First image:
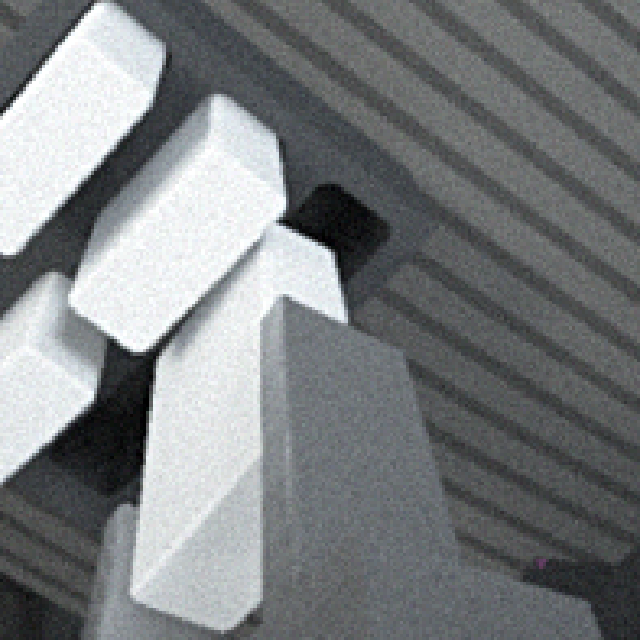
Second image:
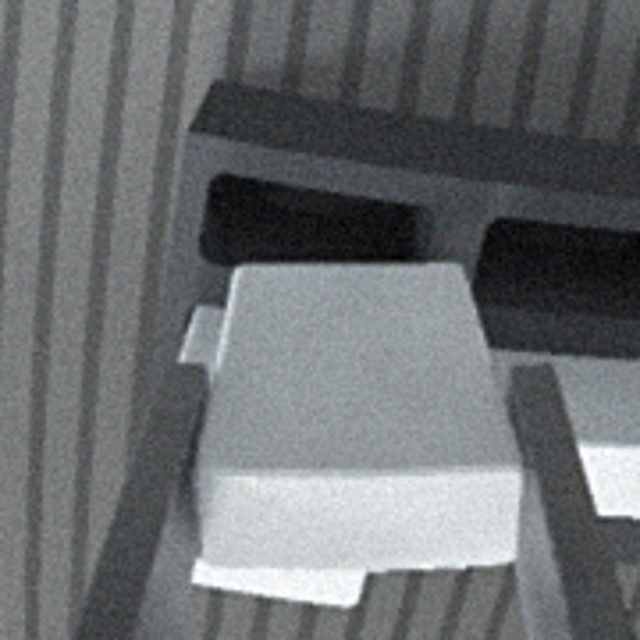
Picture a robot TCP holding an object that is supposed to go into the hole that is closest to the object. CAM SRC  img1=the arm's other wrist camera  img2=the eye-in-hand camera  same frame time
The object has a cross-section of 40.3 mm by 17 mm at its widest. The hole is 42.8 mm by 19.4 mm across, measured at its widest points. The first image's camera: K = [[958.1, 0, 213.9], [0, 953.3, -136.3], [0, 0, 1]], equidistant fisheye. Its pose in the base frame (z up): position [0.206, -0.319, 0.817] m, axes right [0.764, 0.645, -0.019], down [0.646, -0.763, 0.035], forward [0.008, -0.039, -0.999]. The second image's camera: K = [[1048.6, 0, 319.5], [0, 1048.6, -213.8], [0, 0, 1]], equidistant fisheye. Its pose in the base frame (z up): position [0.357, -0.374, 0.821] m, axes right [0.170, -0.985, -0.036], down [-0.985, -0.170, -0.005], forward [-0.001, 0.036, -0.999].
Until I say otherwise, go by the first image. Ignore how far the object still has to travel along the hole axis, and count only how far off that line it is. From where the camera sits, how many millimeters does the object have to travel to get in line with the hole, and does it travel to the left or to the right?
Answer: 10.3 mm, to the right
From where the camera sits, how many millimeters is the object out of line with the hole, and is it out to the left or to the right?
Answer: 10.3 mm, to the left
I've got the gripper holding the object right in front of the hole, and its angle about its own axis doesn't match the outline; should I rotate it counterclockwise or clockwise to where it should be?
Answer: Rotate it 10° clockwise.
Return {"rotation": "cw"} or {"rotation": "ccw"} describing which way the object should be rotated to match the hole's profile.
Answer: {"rotation": "cw"}
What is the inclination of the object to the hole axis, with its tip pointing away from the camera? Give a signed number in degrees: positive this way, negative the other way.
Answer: -2
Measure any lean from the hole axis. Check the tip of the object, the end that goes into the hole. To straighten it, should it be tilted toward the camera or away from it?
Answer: Away from it
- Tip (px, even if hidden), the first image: [243, 311]
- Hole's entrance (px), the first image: [292, 276]
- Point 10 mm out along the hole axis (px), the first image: [295, 298]
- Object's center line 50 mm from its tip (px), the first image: [248, 477]
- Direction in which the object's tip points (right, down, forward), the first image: [0.01, -0.08, 1.00]
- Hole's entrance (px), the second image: [315, 236]
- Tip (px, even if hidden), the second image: [348, 305]
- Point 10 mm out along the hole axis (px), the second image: [313, 258]
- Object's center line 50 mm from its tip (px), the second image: [356, 461]
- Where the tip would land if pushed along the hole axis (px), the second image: [349, 274]
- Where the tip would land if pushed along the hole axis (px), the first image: [242, 282]
